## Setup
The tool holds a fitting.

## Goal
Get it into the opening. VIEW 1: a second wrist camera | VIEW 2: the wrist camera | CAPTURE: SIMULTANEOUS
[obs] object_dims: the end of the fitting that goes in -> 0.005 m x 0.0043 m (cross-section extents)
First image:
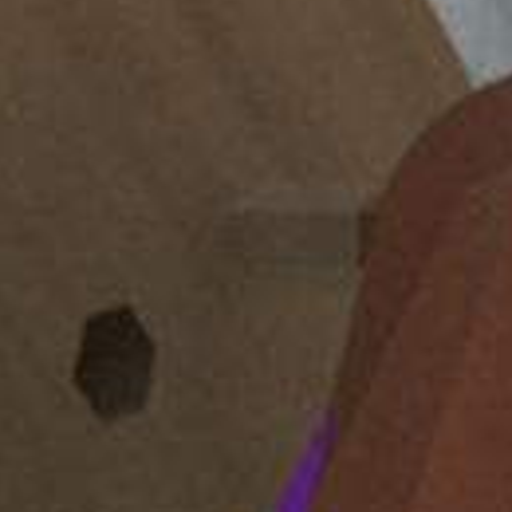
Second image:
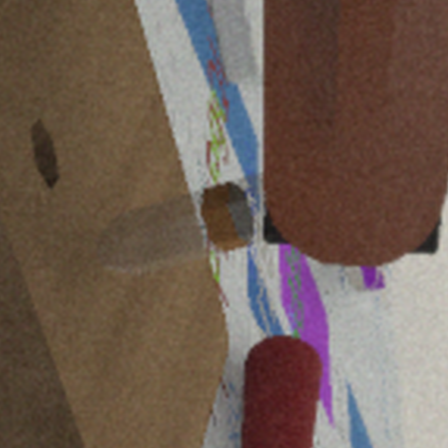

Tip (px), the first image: (234, 233)
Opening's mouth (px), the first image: (115, 363)
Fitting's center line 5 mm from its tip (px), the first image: (312, 234)
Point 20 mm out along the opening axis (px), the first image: (472, 297)
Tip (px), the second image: (103, 251)
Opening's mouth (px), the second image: (45, 154)
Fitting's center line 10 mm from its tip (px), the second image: (220, 219)
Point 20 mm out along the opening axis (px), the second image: (305, 97)
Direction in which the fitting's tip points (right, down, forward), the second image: [-0.91, 0.19, 0.36]
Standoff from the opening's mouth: 2 mm
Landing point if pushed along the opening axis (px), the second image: (79, 256)
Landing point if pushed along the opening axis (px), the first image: (204, 240)

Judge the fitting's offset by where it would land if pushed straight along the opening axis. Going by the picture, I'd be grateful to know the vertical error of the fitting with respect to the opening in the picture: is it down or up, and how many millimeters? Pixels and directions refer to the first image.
Up, 5 mm

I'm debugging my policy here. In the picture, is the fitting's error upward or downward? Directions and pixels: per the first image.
Upward

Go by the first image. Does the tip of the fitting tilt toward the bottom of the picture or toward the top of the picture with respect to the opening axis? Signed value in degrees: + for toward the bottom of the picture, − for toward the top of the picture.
-10

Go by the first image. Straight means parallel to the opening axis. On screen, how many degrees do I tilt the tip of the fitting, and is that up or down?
10°, down

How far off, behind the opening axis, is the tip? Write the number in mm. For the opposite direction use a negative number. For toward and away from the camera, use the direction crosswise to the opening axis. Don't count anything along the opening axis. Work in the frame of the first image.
+7

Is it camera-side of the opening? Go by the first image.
No.

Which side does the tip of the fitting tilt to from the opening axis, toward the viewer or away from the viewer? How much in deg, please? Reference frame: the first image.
1° away

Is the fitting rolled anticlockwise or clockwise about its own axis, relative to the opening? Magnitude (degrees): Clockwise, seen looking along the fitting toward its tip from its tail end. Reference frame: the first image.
23° anticlockwise
